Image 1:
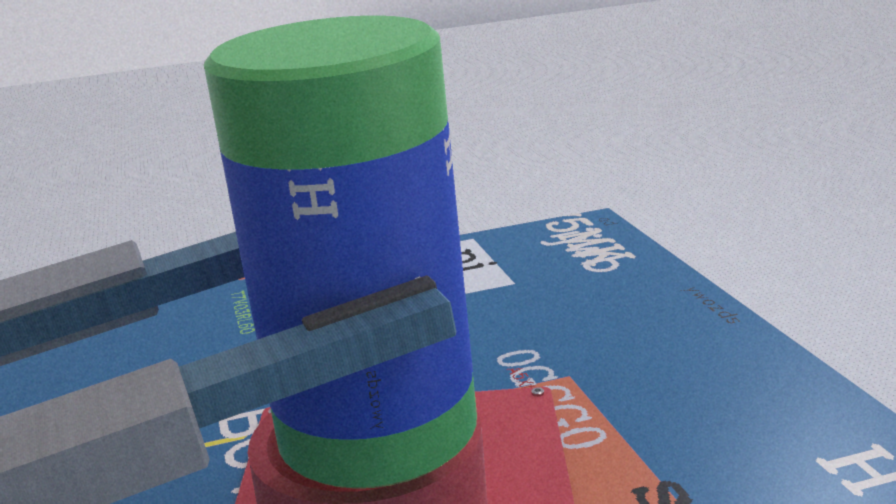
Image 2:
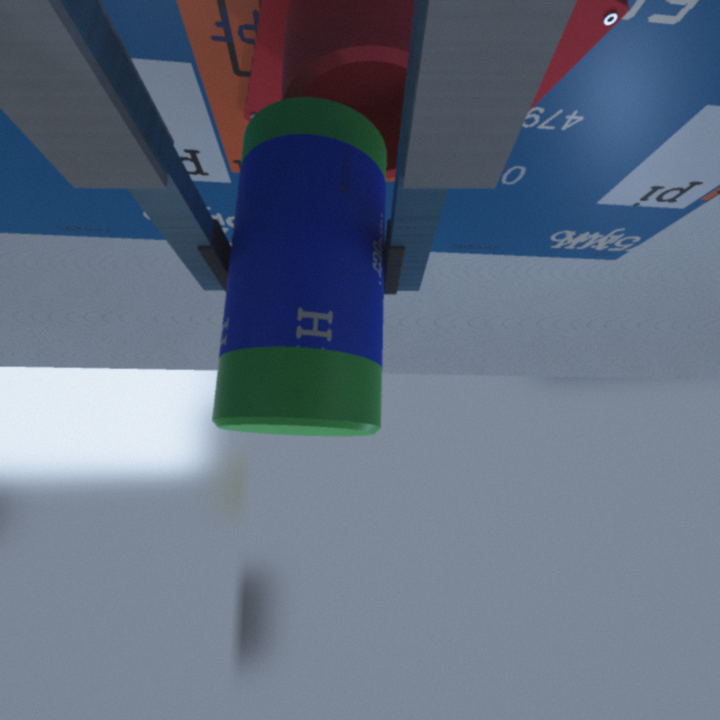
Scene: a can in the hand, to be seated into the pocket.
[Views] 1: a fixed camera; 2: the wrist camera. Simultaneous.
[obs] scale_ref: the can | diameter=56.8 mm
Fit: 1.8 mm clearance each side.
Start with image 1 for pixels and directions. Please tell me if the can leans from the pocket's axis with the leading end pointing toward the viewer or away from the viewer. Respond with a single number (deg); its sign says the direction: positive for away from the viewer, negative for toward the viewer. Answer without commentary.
+2
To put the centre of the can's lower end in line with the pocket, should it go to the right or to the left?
Left
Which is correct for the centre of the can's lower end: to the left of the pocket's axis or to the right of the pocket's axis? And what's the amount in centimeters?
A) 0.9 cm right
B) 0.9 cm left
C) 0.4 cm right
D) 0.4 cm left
C
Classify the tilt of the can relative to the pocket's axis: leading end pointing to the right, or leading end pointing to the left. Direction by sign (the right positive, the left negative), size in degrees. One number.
+1
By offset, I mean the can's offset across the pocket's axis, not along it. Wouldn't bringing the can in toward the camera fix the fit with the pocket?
No
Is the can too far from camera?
No
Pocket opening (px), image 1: [365, 433]
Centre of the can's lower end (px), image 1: [378, 430]
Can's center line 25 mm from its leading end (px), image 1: [367, 354]
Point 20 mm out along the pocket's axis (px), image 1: [357, 375]
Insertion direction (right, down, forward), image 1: [0.08, 0.92, 0.38]
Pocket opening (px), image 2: [368, 126]
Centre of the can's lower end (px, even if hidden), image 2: [316, 151]
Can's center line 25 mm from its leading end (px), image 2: [312, 206]
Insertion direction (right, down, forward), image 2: [0.00, -0.98, 0.21]
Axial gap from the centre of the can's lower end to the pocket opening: 1.3 cm
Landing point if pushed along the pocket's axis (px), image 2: [317, 123]
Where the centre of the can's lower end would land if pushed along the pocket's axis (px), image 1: [382, 469]
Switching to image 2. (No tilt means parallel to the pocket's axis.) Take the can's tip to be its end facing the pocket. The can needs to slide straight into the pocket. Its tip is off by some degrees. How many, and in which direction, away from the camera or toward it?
2 degrees, away from the camera.
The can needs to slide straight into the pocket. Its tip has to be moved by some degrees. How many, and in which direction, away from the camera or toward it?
2 degrees, toward the camera.
